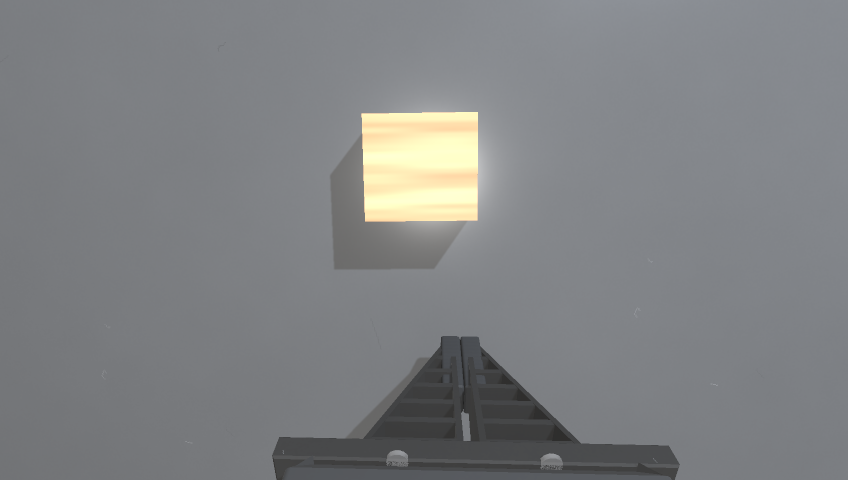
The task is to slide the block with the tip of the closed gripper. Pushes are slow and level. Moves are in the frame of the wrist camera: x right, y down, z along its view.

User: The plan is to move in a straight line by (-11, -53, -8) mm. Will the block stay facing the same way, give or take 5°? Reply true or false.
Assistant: true
